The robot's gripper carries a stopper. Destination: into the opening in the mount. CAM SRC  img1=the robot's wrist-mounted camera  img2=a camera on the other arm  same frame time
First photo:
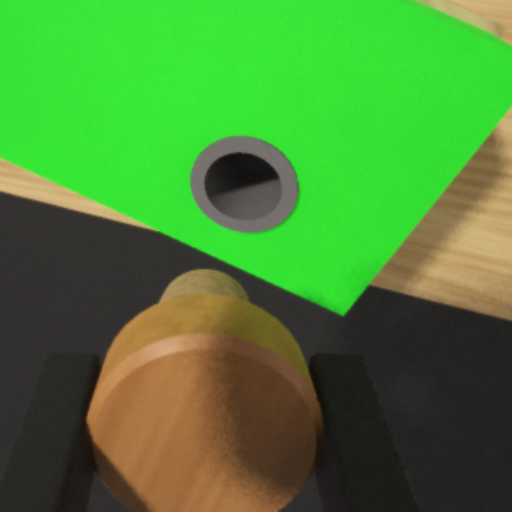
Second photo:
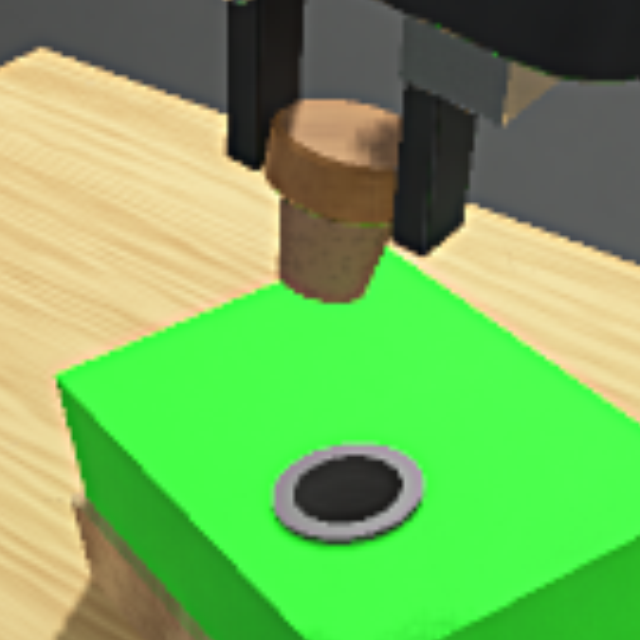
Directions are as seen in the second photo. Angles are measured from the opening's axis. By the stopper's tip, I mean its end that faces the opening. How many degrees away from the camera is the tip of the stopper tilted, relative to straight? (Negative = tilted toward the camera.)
-2°

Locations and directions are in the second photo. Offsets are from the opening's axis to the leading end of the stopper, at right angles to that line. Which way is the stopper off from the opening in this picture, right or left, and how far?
Right, 0.9 mm

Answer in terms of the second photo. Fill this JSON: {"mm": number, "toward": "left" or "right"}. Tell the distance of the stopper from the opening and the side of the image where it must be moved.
{"mm": 0.9, "toward": "left"}

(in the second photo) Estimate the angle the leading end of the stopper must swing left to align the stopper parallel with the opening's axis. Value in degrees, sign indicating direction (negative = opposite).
-19

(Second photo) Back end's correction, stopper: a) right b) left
b
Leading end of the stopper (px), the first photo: (204, 310)
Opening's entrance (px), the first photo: (242, 187)
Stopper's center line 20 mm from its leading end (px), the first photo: (204, 411)
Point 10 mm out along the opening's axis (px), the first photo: (235, 211)
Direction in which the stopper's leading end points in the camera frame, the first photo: [0.00, -0.23, 0.97]
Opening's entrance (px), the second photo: (347, 488)
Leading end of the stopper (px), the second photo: (322, 280)
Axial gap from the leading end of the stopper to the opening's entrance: 39.6 mm
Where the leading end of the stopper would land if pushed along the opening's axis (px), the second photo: (352, 486)
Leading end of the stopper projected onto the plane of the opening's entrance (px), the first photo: (243, 184)
